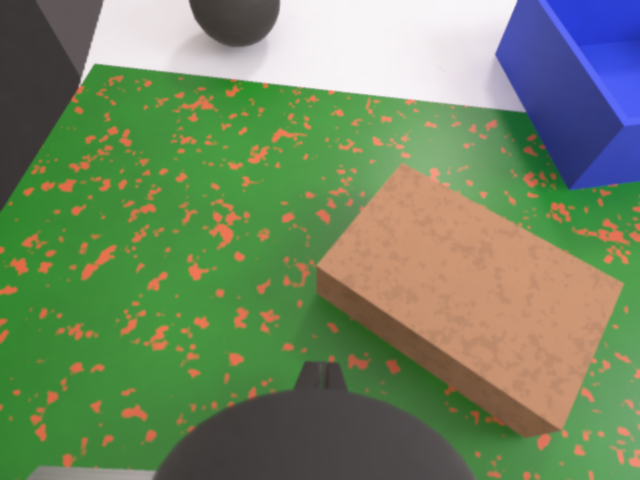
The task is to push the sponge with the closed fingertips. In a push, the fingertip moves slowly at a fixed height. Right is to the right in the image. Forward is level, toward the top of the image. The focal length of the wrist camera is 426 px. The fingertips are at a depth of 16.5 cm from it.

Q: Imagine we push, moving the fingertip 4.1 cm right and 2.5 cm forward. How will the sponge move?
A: It slides along with almost no turn.

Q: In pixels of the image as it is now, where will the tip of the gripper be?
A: (419, 308)

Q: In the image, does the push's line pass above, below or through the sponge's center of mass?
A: Through it
